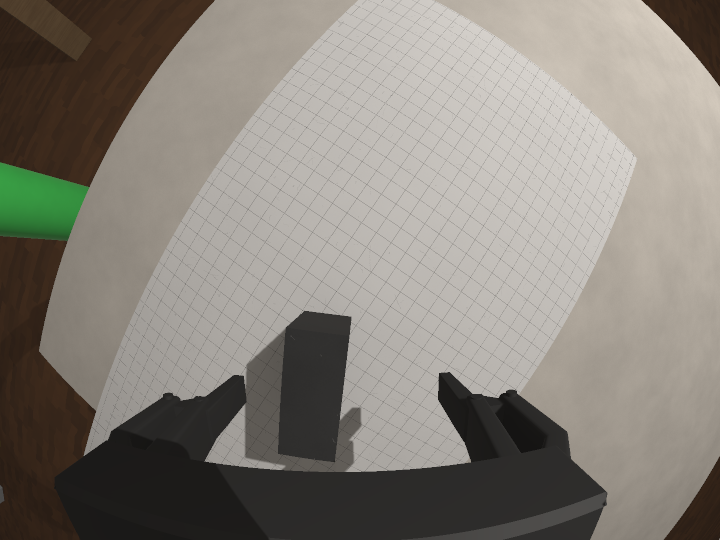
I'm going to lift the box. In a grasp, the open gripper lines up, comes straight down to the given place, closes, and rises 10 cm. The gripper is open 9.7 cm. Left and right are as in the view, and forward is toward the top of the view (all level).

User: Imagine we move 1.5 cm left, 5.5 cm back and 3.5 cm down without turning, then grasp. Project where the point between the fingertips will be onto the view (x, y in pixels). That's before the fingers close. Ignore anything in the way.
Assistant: [320, 448]

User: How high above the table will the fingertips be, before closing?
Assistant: 3.6 cm

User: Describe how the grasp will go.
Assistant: A finger catches its edge, and pushes it aside.

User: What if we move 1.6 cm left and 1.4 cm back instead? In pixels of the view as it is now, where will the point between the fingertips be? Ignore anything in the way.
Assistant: [309, 414]

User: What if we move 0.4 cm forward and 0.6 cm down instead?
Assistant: [340, 379]

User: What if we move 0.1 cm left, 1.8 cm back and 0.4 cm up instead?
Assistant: [337, 427]

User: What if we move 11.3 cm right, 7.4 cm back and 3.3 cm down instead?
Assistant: [508, 460]
